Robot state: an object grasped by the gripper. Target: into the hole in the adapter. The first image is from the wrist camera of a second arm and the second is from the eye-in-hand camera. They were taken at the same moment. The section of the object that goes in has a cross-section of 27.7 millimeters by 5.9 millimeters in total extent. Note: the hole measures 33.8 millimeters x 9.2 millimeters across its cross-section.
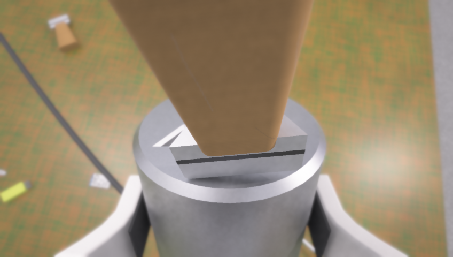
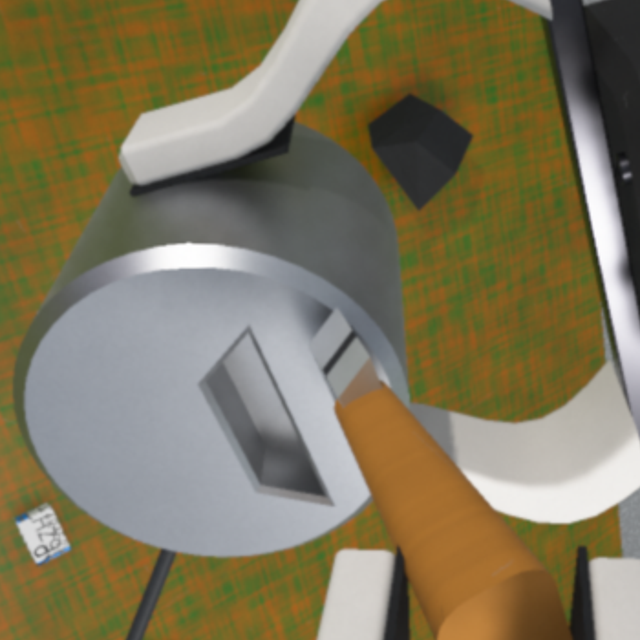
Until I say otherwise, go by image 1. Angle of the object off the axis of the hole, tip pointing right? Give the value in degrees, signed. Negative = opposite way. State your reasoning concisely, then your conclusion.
Tip at (241, 164)
30 mm back along its center line: (227, 71)
If it were straight, that would be at (246, 42)
The difference has a component of 19.9 px left
At about 5.81 px/mm, that's 19.9 / 5.81 = 3.4 mm
Its rear end leans asin(3.4 / 30) = 7° that way, so its tip points right
=> 7

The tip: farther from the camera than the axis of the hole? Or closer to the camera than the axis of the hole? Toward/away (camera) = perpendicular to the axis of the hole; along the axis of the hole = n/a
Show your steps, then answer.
Image 1: tip at (241, 164), hole at (218, 134)
Image 2: tip at (346, 383), hole at (261, 431)
Let g be the gap along the axis, d the offset away from image 1's camera, and s the offset to the right in image 1
s ≈ 6.2 mm
In image 1 it looks -7.5 mm out along the axis: 0.81 g + 0.58 d - 0.03 s = -7.5
In image 2 it looks 11.4 mm across the axis (right is positive): -0.88 d - 0.47 s = 11.4
Solving: g = 2.6 mm, d = -16.3 mm
=> Closer

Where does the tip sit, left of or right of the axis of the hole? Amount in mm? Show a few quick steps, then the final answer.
Tip at (241, 164), hole at (218, 134)
Gap along the axis ≈ 2.6 mm
Pushed straight in, it lands at (241, 172)
Its miss has a component of 22.5 px right
Scale that way ≈ 3.63 px/mm
Offset = 22.5 / 3.63 = 6.2 mm
=> 6.2 mm right

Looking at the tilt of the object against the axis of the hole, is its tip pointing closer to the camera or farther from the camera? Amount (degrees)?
18 deg farther

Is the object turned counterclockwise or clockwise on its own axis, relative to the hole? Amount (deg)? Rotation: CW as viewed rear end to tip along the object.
0 deg
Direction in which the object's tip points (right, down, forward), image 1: [0.12, 0.60, 0.79]
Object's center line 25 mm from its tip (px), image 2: (408, 485)
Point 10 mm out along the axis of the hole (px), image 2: (255, 471)
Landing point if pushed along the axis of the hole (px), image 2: (347, 374)

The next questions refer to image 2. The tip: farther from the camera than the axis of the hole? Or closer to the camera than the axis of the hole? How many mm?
12.2 mm closer
